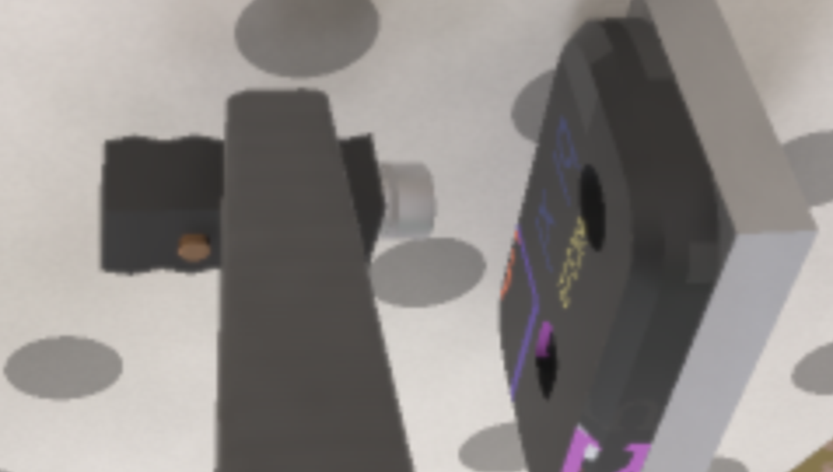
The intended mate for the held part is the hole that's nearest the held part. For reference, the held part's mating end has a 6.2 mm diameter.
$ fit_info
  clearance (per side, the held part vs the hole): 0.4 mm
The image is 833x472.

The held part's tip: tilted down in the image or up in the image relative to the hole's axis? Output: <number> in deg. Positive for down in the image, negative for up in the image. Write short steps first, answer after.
Tip at (425, 200)
20 mm back along its center line: (190, 204)
If it were straight, that would be at (189, 210)
The difference has a component of 6.5 px up in the image
At about 12.61 px/mm, that's 6.5 / 12.61 = 0.5 mm
Its tail end leans asin(0.5 / 20) = 1° that way, so its tip points down in the image
Answer: +1

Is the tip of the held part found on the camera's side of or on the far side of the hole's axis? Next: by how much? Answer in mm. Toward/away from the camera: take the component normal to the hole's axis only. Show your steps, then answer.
Tip at (425, 200), hole at (592, 207)
Gap along the axis ≈ 13.5 mm
Pushed straight in, it lands at (580, 193)
Its miss has a component of 10.1 px away from the camera
Scale that way ≈ 3.48 px/mm
Offset = 10.1 / 3.48 = 2.9 mm
Answer: far side, 2.9 mm
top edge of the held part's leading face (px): (423, 162)
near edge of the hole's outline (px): (605, 207)
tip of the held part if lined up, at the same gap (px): (433, 214)
